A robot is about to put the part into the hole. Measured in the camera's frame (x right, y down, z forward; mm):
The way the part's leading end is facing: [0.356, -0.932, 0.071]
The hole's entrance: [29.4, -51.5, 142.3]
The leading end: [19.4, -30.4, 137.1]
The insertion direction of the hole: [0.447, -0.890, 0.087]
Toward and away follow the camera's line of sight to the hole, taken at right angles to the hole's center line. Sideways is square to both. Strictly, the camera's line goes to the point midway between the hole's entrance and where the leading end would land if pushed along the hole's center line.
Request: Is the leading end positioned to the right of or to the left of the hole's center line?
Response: right

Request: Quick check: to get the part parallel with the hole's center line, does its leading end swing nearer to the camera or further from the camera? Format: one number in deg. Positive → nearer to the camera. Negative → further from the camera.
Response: -1.1

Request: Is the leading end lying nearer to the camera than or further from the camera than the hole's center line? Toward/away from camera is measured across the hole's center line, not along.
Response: nearer

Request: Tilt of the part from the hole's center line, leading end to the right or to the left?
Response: left
